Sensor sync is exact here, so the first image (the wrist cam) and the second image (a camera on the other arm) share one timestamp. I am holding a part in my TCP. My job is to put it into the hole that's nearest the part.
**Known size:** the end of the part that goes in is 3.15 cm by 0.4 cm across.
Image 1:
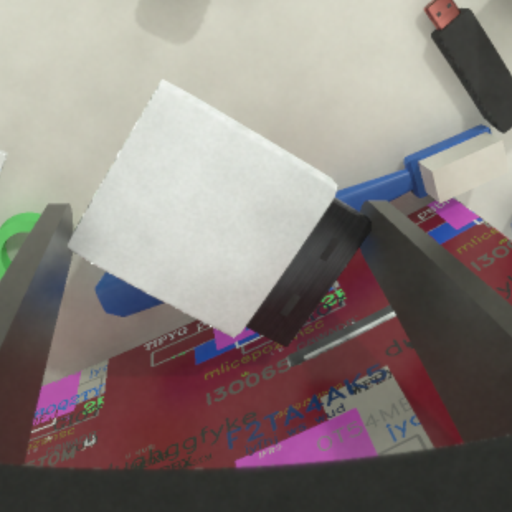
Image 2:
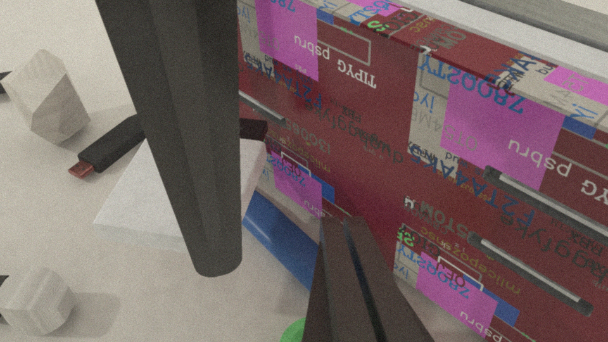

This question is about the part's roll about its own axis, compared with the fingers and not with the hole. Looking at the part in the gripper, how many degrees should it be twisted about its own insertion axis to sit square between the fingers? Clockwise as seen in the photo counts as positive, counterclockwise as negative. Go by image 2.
-3°

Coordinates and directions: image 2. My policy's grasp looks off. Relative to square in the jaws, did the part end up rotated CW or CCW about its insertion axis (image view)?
CW

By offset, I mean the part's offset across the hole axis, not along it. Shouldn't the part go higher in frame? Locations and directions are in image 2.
No

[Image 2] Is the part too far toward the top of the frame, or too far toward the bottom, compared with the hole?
Too far toward the top

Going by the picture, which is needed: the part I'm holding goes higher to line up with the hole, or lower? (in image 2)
lower

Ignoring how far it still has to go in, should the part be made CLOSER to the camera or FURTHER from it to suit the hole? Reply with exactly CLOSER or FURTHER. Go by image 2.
FURTHER

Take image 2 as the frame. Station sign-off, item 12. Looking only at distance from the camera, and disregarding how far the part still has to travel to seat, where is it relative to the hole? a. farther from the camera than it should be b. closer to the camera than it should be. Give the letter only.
b

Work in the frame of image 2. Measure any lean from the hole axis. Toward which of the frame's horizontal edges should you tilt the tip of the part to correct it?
Toward the bottom edge

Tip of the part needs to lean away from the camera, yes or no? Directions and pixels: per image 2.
No

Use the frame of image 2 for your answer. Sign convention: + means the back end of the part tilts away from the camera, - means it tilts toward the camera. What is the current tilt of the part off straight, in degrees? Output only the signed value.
-24
